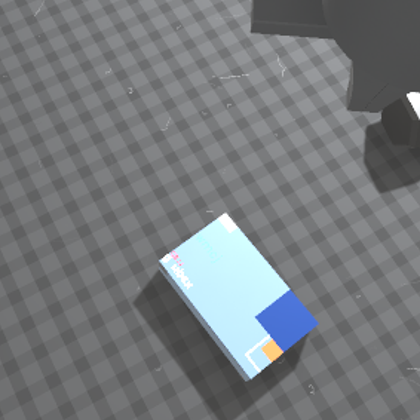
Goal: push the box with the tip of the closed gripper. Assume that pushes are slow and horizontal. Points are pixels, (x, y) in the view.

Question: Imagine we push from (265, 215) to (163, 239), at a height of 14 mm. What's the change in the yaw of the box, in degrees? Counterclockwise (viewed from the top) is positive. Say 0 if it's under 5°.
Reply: 36
